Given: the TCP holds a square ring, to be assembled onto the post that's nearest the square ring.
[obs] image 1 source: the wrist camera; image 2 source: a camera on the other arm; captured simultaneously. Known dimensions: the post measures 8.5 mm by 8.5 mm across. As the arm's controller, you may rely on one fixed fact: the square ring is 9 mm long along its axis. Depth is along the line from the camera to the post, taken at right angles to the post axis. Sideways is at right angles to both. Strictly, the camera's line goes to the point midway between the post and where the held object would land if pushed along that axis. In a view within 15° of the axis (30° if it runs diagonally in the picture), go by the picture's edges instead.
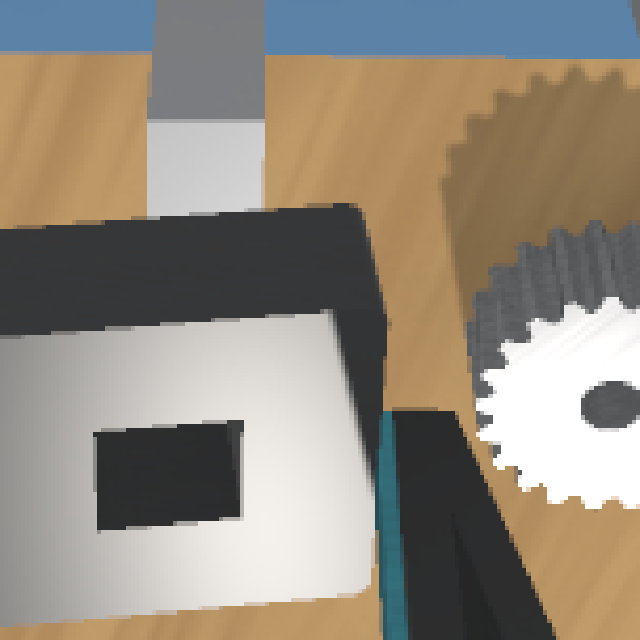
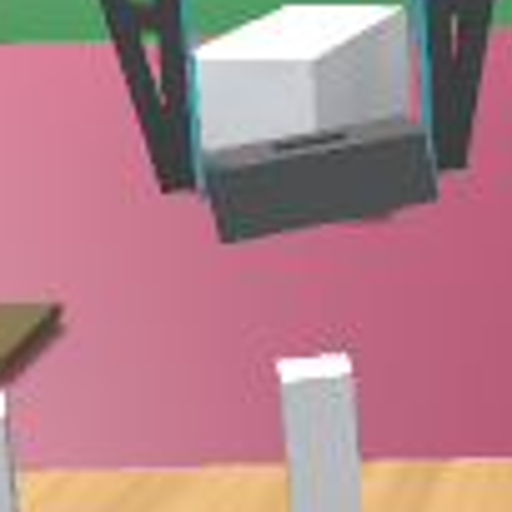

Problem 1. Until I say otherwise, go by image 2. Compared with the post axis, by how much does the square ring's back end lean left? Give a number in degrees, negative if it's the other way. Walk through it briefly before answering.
Leading end at (325, 210)
10 mm back along its center line: (309, 135)
If it were straight, that would be at (320, 135)
The difference has a component of 11.3 px left
At about 8.43 px/mm, that's 11.3 / 8.43 = 1.3 mm
Its back end leans asin(1.3 / 10) = 7° that way, so its leading end points right
=> 7
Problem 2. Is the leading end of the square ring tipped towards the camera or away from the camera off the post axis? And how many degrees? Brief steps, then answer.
If it were straight, the square ring would be seen about 76° from end-on
It's seen about 82° from end-on
Its back end leans 82 - 76 = 6° away from the camera, so its leading end points towards the camera
=> towards, 6 degrees
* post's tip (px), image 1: (205, 170)
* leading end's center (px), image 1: (156, 363)
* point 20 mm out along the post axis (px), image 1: (198, 350)
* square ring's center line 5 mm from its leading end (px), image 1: (163, 423)
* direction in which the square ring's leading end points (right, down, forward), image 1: [-0.12, -0.57, 0.81]
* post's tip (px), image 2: (314, 367)
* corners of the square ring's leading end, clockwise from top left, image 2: (215, 219), (419, 178), (440, 200), (219, 245)
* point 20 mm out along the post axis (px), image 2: (304, 221)
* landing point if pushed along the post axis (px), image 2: (336, 364)
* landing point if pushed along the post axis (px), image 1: (169, 169)
